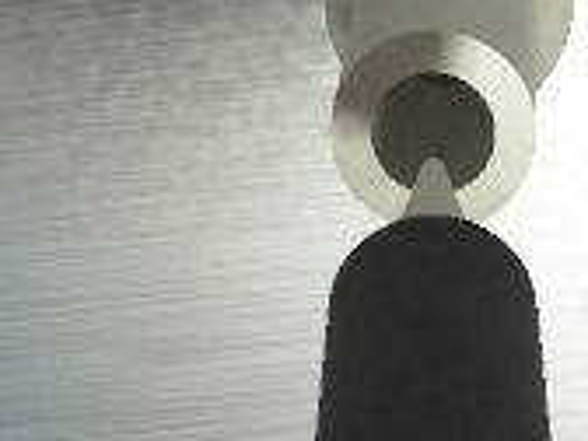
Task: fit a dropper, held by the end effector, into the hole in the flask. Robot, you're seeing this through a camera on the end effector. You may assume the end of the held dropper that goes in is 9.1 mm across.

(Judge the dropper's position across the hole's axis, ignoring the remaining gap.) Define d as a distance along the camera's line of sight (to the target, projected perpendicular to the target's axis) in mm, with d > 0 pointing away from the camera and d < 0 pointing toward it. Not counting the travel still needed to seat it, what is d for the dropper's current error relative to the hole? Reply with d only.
0.7
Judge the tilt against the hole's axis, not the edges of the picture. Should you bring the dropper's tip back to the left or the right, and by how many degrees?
The right, 2°
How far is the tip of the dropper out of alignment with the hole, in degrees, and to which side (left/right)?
2 degrees, left
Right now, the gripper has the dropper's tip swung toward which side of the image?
Left
